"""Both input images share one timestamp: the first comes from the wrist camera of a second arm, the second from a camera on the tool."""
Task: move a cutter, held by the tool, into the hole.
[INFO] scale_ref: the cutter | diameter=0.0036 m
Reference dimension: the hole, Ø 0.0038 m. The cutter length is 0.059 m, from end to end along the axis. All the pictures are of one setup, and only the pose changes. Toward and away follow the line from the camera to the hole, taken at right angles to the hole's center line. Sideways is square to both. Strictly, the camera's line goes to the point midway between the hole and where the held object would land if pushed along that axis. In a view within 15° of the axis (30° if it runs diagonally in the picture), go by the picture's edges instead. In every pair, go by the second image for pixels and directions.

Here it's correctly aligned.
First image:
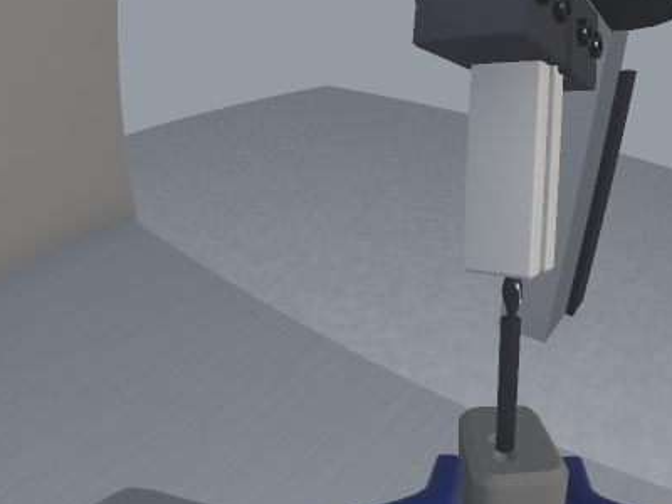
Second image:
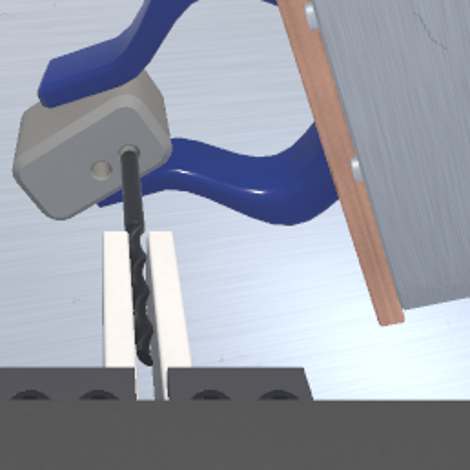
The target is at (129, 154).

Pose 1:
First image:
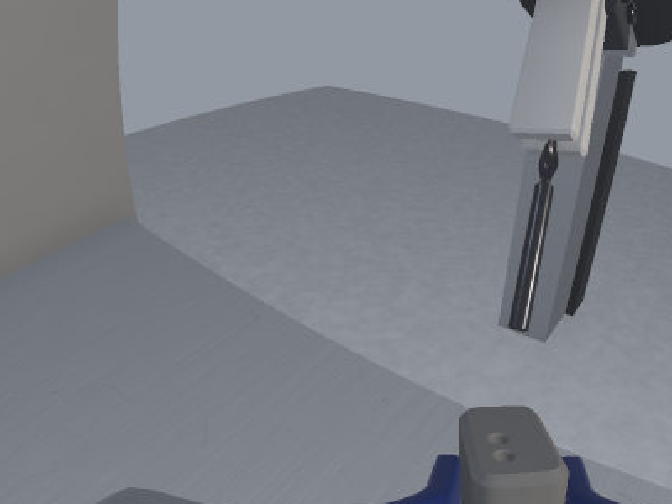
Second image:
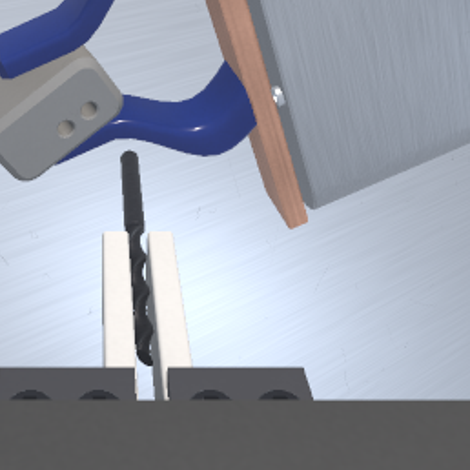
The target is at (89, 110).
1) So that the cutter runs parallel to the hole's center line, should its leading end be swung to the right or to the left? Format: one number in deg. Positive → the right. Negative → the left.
-15
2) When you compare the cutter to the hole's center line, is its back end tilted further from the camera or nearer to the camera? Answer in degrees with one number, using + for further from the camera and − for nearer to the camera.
-11
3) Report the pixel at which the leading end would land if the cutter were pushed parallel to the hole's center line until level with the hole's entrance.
(89, 105)

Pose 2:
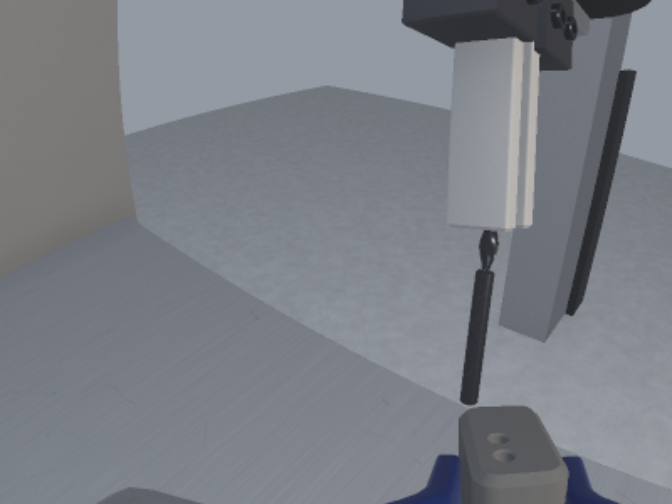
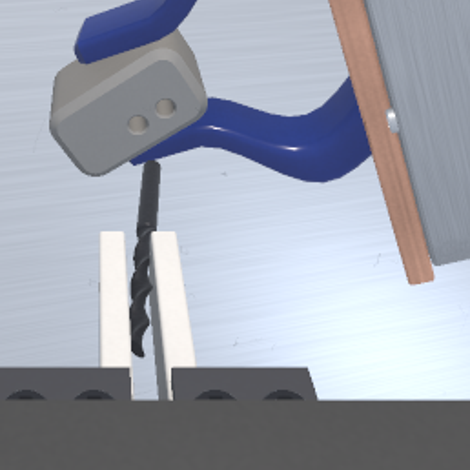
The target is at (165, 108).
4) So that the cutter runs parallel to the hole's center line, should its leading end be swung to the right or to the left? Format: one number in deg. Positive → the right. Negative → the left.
-5
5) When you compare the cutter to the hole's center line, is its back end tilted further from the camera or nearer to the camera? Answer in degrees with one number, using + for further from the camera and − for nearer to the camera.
-4
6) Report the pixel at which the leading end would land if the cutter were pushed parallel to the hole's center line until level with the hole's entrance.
(149, 149)

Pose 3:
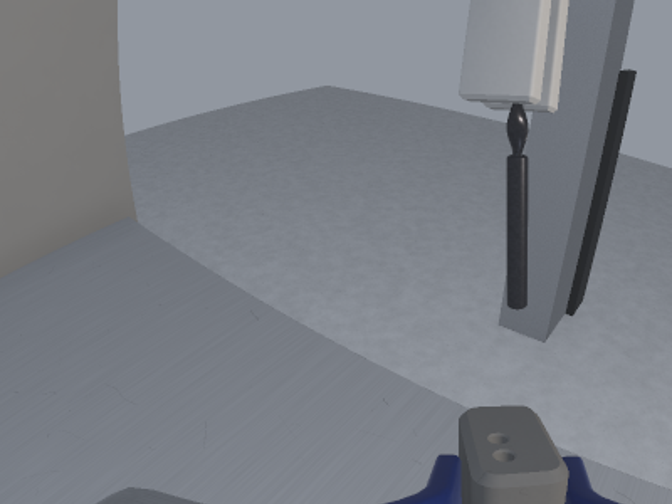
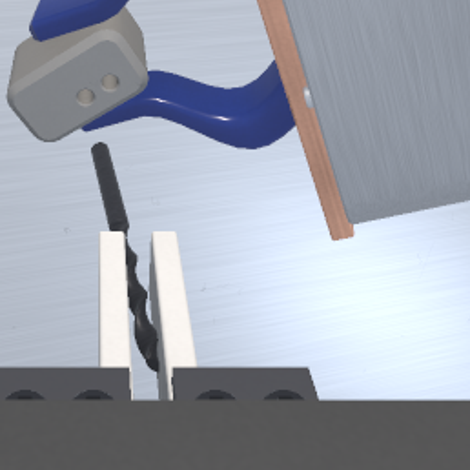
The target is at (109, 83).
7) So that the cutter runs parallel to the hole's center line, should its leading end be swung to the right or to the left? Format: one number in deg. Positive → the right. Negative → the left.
7
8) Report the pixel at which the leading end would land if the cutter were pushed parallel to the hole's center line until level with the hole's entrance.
(99, 82)
